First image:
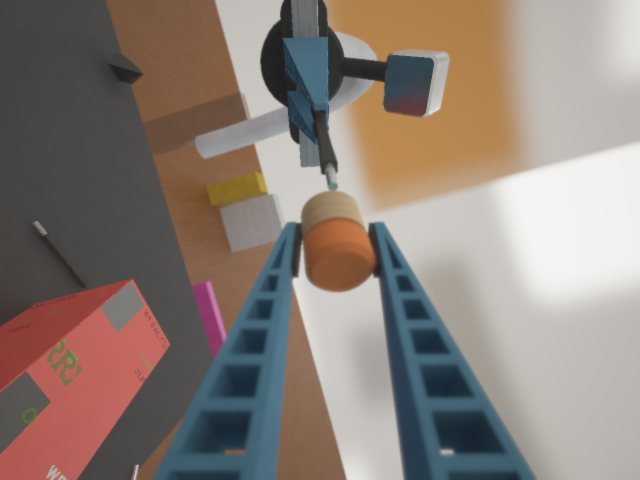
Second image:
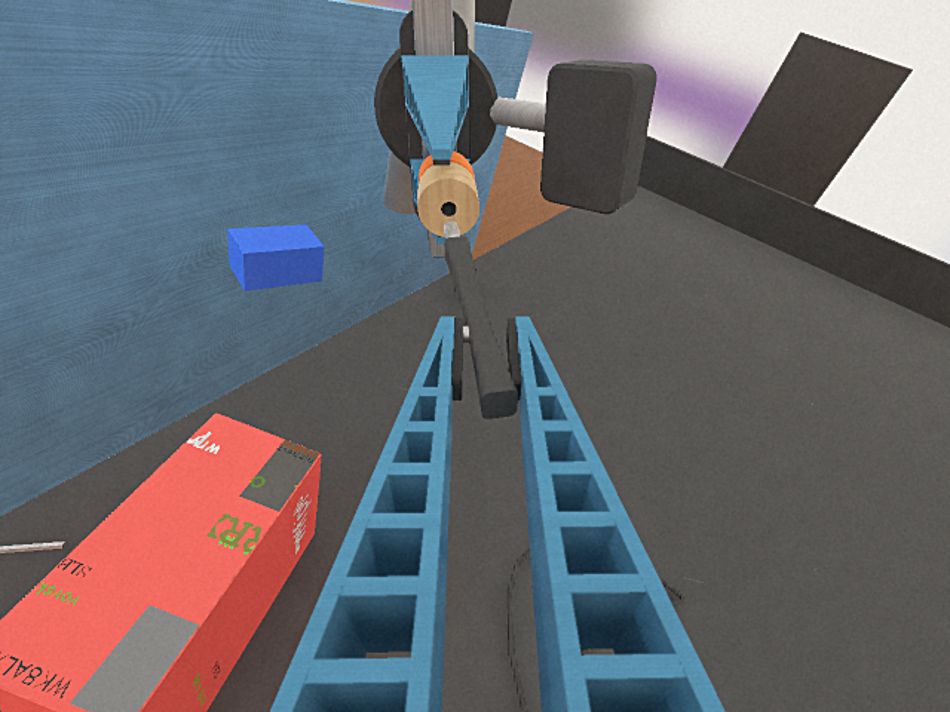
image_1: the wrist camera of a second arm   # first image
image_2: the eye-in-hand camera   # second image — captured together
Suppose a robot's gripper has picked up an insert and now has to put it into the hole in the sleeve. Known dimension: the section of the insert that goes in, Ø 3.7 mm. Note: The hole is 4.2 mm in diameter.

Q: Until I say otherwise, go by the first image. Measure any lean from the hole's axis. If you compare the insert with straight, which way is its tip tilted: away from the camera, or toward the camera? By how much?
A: Away from the camera, 5.1 degrees

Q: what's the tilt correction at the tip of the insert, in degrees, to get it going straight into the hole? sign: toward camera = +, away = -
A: +5.1°

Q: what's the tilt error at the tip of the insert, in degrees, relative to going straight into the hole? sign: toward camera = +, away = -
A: -5.1°

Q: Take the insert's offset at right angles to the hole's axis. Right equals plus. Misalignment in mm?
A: 2.8 mm

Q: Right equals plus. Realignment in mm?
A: -2.8 mm

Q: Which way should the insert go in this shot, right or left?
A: It should go left.
